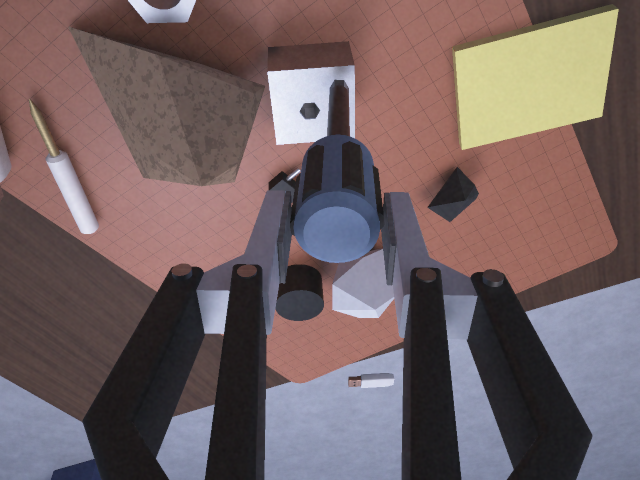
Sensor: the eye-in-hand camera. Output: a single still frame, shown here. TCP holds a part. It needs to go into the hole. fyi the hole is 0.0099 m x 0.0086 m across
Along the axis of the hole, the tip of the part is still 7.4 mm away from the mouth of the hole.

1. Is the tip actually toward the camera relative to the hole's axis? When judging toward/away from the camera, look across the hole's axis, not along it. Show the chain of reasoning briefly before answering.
Tip at (339, 87), hole at (309, 111)
Gap along the axis ≈ 7.4 mm
Pushed straight in, it lands at (337, 80)
Its miss has a component of 26.7 px toward the camera
Scale that way ≈ 1.83 px/mm
Offset = 26.7 / 1.83 = 14.6 mm
Answer: yes

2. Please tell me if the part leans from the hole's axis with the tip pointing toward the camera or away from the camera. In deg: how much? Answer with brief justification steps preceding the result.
If it were straight, the part would be seen about 28° from end-on
It's seen about 19° from end-on
Its rear end leans 28 - 19 = 9° toward the camera, so its tip points away from the camera
Answer: 9° away

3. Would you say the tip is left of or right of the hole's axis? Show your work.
Tip at (339, 87), hole at (309, 111)
Gap along the axis ≈ 7.4 mm
Pushed straight in, it lands at (337, 80)
Its miss has a component of 31.9 px right
Scale that way ≈ 2.02 px/mm
Offset = 31.9 / 2.02 = 15.8 mm
Answer: right

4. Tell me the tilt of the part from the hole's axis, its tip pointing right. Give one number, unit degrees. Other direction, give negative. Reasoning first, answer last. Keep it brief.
Tip at (339, 87)
50 mm back along its center line: (338, 131)
If it were straight, that would be at (349, 147)
The difference has a component of 9.6 px left
At about 2.49 px/mm, that's 9.6 / 2.49 = 3.9 mm
Its rear end leans asin(3.9 / 50) = 4° that way, so its tip points right
Answer: +4

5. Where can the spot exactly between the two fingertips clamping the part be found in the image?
(337, 211)

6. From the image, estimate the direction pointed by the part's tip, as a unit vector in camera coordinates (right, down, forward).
[0.04, -0.59, 0.81]
